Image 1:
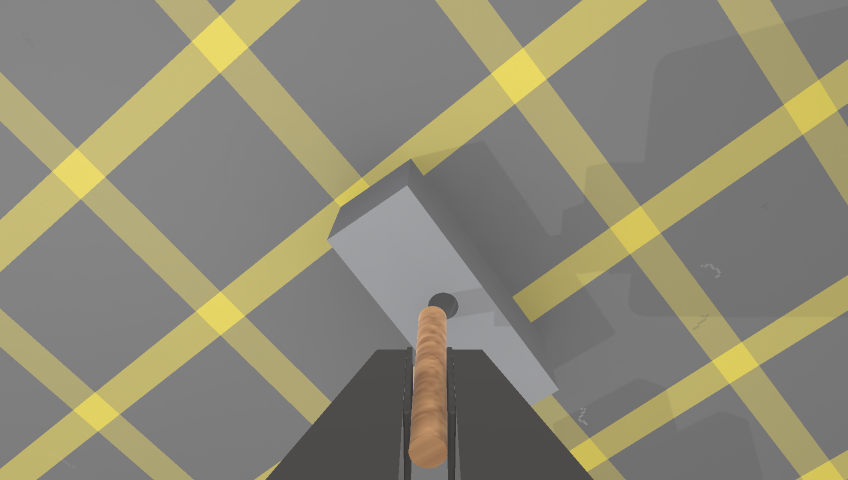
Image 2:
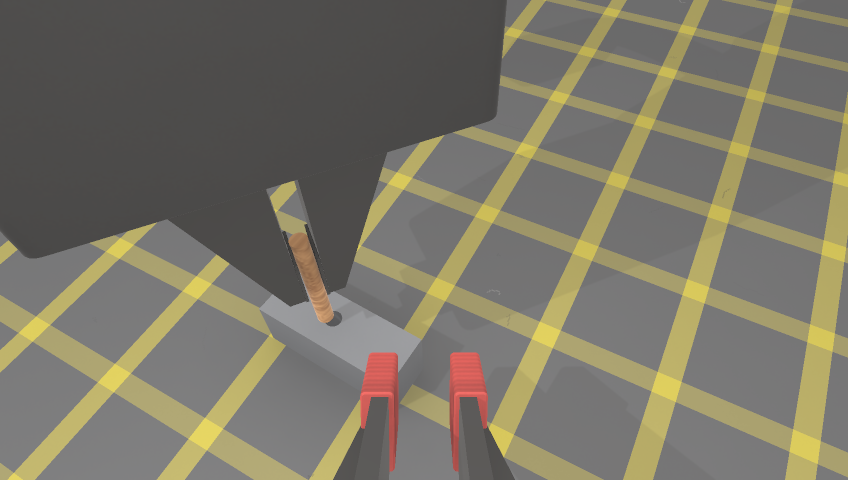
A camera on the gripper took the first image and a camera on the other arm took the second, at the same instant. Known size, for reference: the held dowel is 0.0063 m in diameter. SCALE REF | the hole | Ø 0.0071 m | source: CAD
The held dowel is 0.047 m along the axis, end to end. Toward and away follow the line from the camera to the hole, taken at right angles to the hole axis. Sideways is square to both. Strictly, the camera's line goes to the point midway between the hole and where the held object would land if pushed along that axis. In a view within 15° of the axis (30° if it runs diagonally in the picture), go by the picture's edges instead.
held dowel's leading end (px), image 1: [432, 318]
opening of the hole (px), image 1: [443, 306]
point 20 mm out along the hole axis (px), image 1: [444, 349]
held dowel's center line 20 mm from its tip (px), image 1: [431, 364]
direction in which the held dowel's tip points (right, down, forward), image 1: [0.02, -0.34, 0.94]
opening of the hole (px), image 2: [333, 318]
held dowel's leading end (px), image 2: [325, 315]
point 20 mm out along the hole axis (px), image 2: [324, 291]
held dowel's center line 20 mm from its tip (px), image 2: [315, 287]
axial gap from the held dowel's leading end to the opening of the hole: 5.0 mm
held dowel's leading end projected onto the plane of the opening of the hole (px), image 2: [327, 322]
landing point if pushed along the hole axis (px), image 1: [432, 308]
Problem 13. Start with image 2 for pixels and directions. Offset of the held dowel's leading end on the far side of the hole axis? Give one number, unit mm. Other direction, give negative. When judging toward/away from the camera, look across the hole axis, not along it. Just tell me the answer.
-0.7
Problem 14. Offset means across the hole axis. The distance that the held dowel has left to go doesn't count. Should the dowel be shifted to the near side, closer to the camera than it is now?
No
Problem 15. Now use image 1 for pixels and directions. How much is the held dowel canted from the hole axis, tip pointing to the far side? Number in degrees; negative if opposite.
0
